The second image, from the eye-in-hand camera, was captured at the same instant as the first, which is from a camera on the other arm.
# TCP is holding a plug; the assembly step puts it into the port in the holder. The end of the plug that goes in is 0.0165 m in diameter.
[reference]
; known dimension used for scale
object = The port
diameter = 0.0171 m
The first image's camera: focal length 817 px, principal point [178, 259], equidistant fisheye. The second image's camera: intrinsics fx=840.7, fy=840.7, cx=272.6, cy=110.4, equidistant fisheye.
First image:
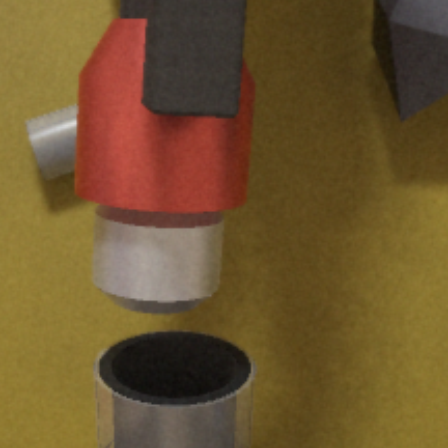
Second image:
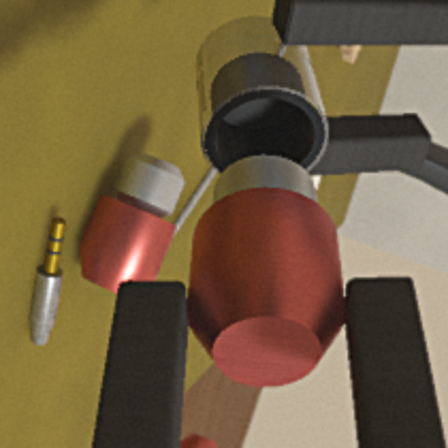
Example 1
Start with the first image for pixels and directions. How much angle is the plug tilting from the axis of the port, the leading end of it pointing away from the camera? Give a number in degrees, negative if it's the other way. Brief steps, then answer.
If it were straight, the plug would be seen about 66° from end-on
It's seen about 72° from end-on
Its back end leans 72 - 66 = 6° farther from the camera, so its leading end points closer to the camera
Answer: -6
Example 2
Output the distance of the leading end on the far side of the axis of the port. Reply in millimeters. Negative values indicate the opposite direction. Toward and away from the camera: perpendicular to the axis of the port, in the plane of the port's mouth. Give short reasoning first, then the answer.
The first image: leading end at [154, 299], port at [174, 365]
The second image: leading end at [264, 187], port at [265, 139]
Let g be the gap along the axis, d the offset away from the first image's camera, and s the offset to the right in the first image
s ≈ -2.6 mm
In the first image it looks 8.6 mm out along the axis: 0.88 g + 0.48 d + 0.01 s = 8.6
In the second image it looks -1.4 mm across the axis (right is positive): -0.96 d + 0.27 s = -1.4
Solving: g = 9.4 mm, d = 0.7 mm
Answer: +0.7
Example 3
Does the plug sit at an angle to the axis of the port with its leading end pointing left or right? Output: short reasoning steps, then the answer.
Leading end at [154, 299]
20 mm back along its center line: [163, 146]
If it were straight, that would be at [153, 149]
The difference has a component of 9.3 px right
At about 8.1 px/mm, that's 9.3 / 8.1 = 1.1 mm
Its back end leans asin(1.1 / 20) = 3° that way, so its leading end points left
Answer: Left
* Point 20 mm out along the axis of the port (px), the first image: [175, 224]
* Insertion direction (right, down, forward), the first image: [-0.01, 0.93, 0.37]
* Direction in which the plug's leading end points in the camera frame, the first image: [-0.06, 0.96, 0.26]
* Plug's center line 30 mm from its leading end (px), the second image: [266, 322]
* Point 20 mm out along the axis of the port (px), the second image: [279, 220]
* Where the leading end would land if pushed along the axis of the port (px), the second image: [258, 151]
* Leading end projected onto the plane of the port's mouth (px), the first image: [155, 362]
